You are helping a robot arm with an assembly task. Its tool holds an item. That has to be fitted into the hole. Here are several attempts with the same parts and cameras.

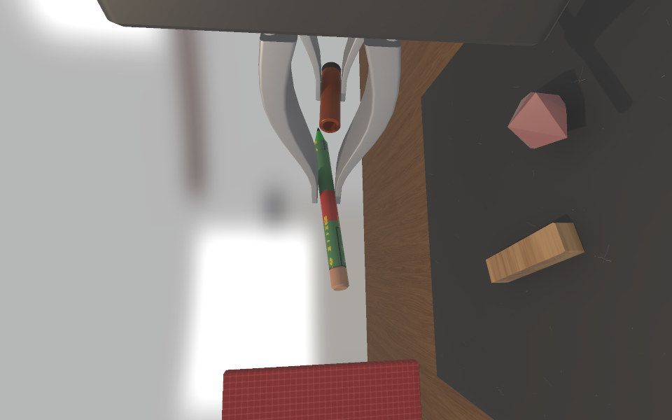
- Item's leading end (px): (318, 128)
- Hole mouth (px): (329, 126)
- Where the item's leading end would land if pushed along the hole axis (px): (318, 126)

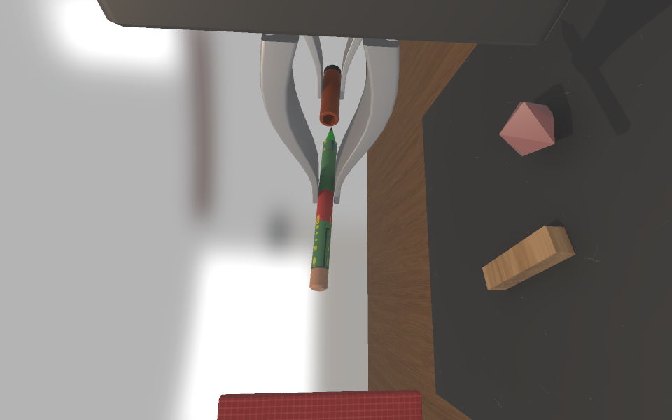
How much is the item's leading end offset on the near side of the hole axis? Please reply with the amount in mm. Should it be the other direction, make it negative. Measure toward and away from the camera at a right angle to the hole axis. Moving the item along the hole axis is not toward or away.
11
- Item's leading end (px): (331, 128)
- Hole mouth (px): (329, 119)
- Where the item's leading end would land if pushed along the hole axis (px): (332, 107)

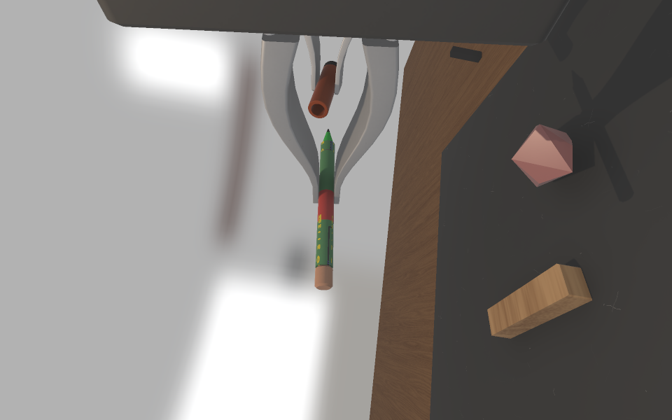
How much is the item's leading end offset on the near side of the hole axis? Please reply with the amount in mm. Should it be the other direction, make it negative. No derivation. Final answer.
-2
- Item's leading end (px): (328, 129)
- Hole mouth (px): (318, 110)
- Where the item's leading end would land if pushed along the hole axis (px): (331, 117)

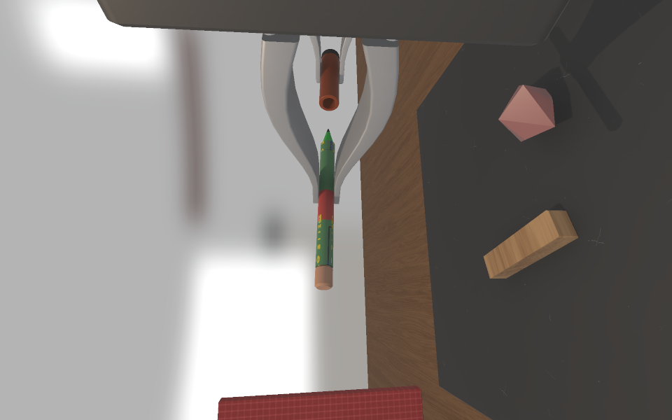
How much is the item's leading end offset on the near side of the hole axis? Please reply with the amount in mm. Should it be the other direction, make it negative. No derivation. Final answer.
0
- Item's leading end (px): (328, 129)
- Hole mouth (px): (329, 103)
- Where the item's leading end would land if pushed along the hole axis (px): (329, 103)

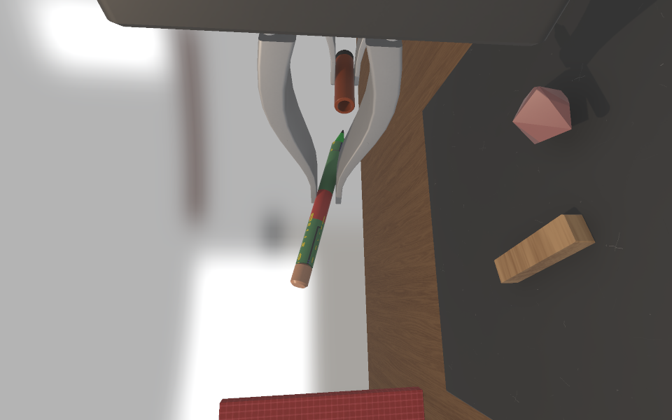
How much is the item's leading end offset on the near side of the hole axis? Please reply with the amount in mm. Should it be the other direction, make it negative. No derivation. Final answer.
-3
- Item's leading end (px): (343, 130)
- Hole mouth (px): (344, 106)
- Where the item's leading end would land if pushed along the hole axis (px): (343, 110)

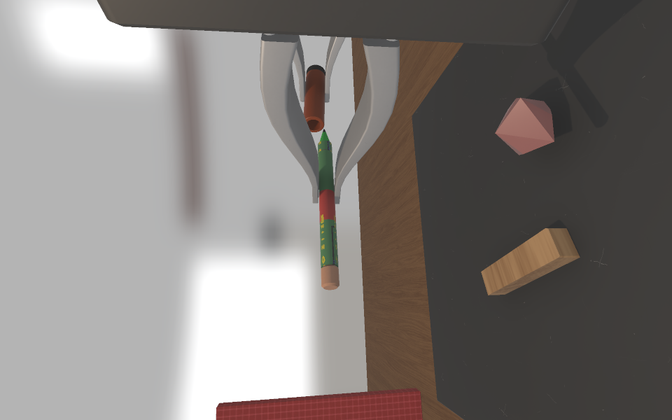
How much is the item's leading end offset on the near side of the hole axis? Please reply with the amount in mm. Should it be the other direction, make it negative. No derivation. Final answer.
-3
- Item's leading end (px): (324, 129)
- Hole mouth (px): (313, 125)
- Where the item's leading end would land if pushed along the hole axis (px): (324, 129)
